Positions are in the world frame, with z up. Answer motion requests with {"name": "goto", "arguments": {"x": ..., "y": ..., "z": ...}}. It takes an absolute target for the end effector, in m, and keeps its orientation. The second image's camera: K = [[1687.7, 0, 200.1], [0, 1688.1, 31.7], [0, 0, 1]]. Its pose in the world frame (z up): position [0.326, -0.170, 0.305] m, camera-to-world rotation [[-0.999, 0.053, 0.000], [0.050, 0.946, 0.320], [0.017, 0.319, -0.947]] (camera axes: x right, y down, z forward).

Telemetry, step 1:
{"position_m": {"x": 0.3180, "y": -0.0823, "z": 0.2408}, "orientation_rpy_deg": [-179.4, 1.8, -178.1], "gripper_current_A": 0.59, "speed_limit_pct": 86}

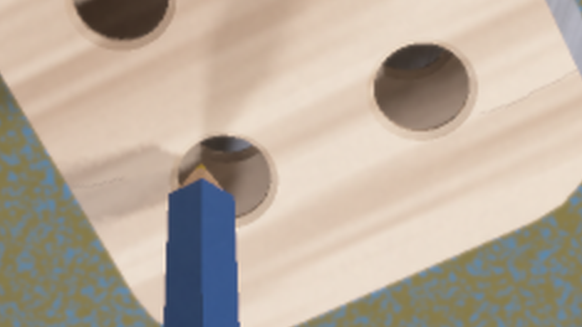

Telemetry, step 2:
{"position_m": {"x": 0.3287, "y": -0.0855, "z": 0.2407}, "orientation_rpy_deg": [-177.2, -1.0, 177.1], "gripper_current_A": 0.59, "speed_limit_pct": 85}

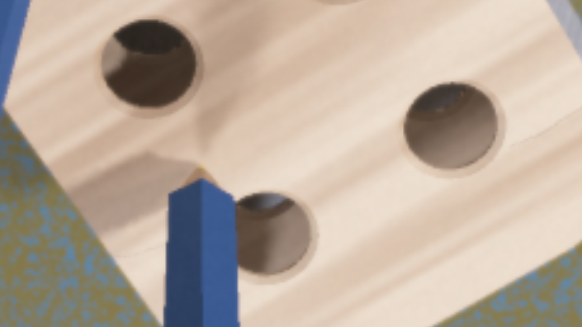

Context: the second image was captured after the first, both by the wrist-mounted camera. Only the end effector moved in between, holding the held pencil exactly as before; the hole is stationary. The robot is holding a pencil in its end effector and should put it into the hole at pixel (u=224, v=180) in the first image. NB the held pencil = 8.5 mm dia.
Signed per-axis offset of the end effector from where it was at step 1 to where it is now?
{"x": 0.0107, "y": -0.0032, "z": -0.0001}
